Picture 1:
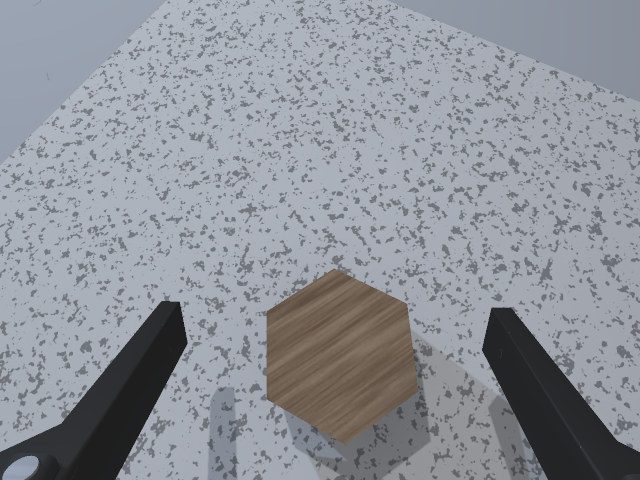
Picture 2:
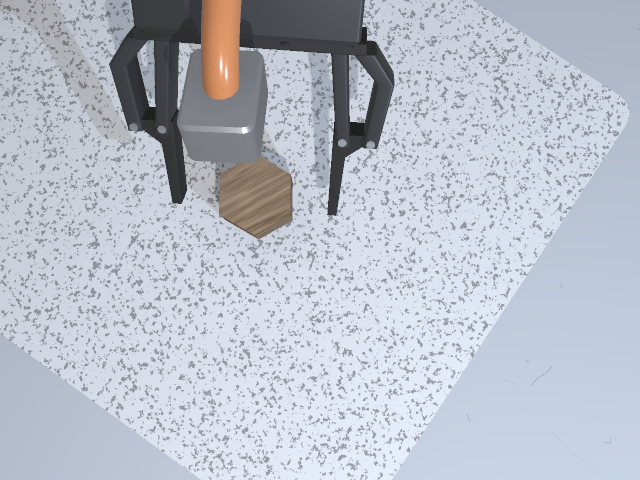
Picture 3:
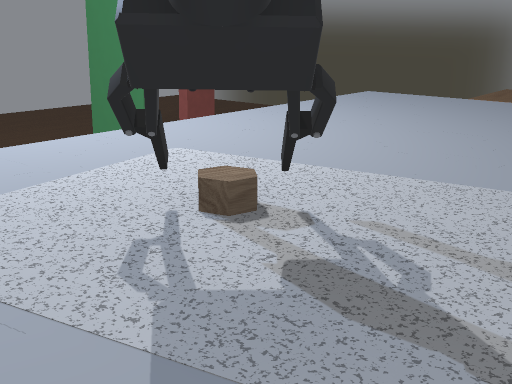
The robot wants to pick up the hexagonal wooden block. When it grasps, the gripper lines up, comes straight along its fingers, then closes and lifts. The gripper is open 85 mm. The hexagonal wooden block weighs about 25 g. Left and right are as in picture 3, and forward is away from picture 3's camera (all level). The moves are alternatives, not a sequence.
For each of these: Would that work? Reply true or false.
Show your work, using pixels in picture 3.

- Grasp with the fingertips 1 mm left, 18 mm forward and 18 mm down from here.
Open fingertips: (171, 178) and (279, 179)
Their height above the table: 15 mm
Way in: clear.
The fingers overlap it by 22 mm from their tips.
Width at the pads: 43 mm
Once gripped, the pads press on it head-on.
Weight: about 25 g
Center of mass: (227, 189)
The pads can hold that.
Answer: true

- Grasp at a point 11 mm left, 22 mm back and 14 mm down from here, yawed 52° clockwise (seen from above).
Open fingertips: (176, 175) and (244, 200)
Their height above the table: 19 mm
Way in: clear.
The fingers overlap it by 7 mm from their tips.
They meet a corner or a slope.
That's too steep for friction to hold.
Answer: false

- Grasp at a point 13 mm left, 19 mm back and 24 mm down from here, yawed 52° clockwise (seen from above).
Open fingertips: (175, 187) and (241, 214)
Their height above the table: 9 mm
Way in: clear.
The fingers overlap it by 14 mm from their tips.
They meet a corner or a slope.
That's too steep for friction to hold.
Answer: false
